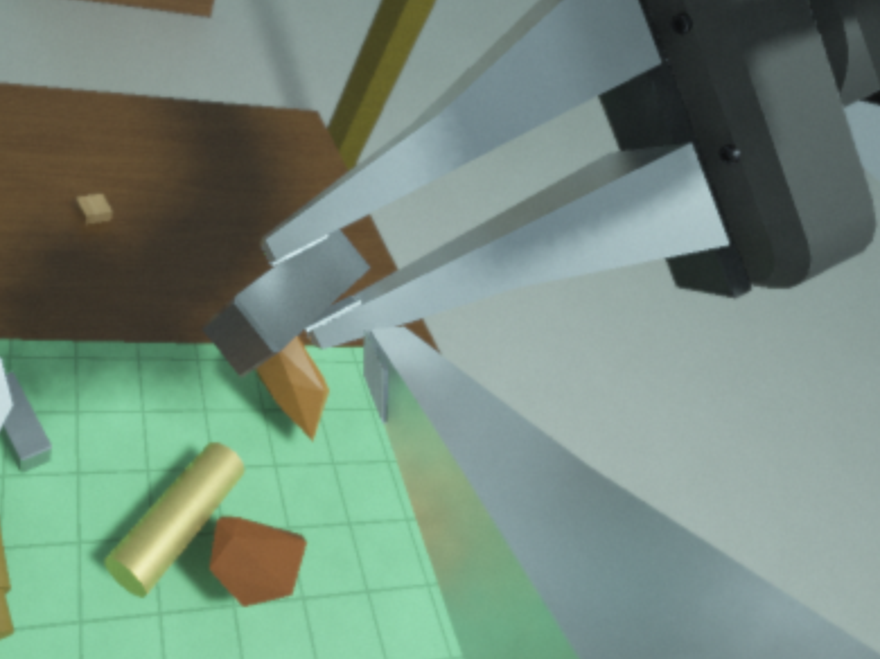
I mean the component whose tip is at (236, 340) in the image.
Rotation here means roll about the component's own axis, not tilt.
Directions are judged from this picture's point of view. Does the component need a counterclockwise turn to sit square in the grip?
No
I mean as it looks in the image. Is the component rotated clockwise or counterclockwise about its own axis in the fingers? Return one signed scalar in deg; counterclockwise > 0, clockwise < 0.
15
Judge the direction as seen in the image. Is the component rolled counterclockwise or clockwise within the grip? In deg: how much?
Counterclockwise, 15°
